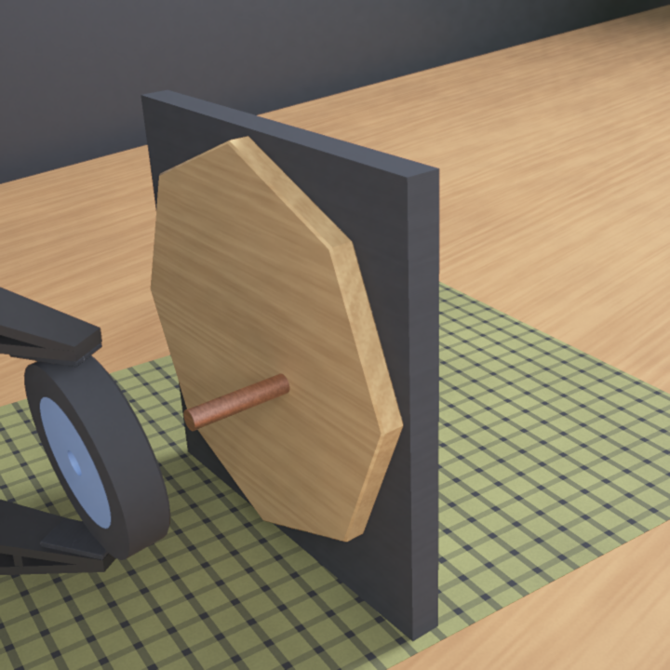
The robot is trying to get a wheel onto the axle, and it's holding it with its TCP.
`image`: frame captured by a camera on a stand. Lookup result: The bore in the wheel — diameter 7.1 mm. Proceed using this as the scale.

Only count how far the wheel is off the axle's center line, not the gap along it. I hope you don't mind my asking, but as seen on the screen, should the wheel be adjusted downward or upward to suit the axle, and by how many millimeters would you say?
Downward, 1.6 mm
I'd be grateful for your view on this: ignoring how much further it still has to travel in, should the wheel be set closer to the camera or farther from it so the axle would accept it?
farther
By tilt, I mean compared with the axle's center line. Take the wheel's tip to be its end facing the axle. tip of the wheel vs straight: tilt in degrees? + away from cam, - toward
-3°
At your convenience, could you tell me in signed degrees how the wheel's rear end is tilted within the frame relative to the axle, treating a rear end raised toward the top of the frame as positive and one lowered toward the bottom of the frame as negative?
-5°
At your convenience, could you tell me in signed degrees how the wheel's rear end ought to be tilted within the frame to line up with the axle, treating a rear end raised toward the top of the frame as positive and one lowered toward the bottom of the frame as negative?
+5°
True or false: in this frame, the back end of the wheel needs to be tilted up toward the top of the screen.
True
